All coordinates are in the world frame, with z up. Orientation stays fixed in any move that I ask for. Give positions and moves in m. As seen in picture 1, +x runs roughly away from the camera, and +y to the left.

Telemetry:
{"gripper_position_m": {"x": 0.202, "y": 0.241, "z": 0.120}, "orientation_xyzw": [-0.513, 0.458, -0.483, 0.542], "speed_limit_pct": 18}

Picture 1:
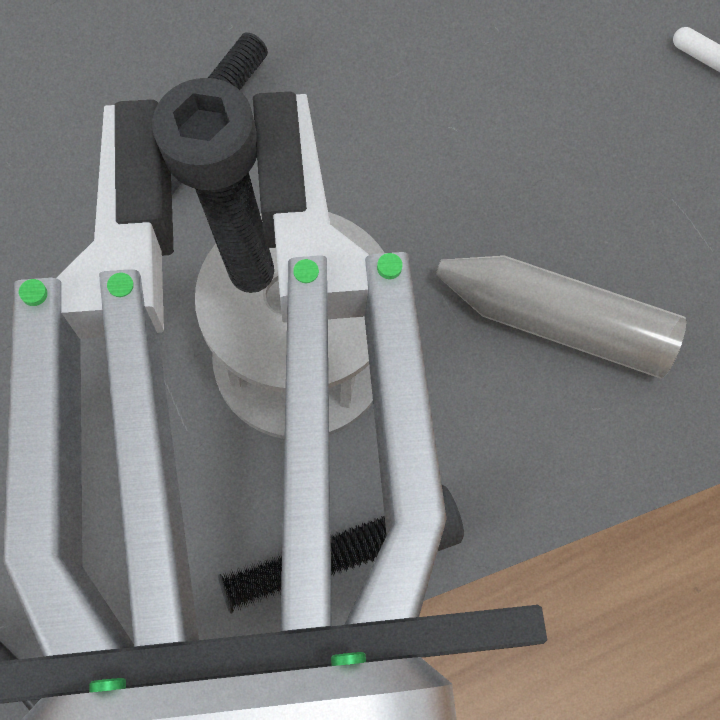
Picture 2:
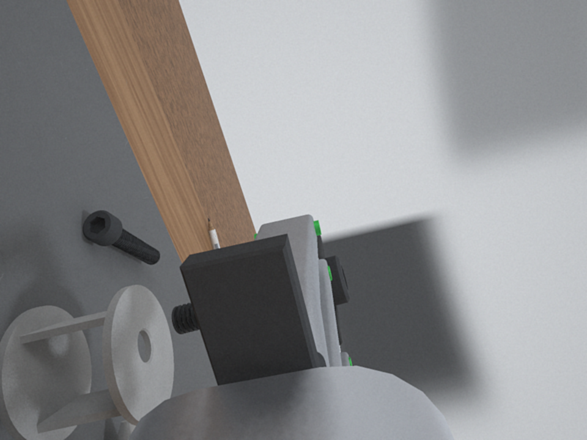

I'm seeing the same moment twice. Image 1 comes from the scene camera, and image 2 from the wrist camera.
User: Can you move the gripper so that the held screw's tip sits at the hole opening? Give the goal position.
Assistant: {"x": 0.206, "y": 0.232, "z": 0.102}

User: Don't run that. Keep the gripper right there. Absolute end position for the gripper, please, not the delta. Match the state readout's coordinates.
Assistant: {"x": 0.202, "y": 0.241, "z": 0.120}
